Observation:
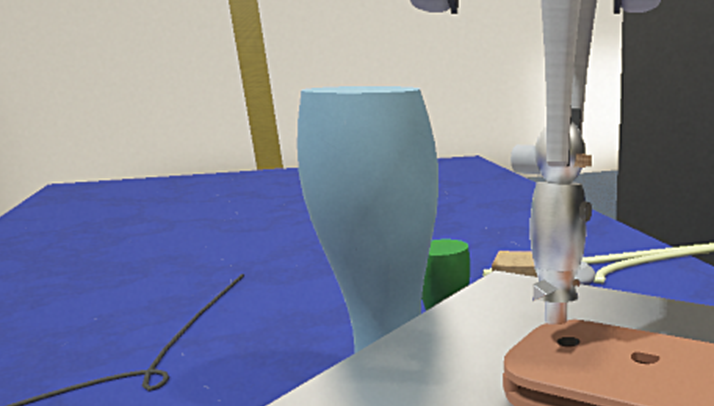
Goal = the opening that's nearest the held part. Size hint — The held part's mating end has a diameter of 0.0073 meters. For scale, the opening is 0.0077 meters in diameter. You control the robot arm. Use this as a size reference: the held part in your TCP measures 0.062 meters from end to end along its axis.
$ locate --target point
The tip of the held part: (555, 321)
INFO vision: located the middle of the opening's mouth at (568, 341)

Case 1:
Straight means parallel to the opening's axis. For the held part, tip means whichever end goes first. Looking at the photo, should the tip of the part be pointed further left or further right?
It should be pointed further right.
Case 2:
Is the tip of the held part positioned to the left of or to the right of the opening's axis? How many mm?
Left, 4 mm
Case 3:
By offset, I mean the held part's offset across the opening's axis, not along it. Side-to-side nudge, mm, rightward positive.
4 mm
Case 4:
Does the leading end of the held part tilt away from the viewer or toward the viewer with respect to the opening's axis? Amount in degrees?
Toward, 8 degrees
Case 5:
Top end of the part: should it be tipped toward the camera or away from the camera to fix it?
toward
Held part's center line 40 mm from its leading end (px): (559, 195)
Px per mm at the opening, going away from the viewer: 1.4
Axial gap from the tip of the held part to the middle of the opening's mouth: 7 mm
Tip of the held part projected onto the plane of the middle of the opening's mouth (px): (555, 341)
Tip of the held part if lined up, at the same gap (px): (568, 322)
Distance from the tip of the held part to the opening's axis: 4 mm
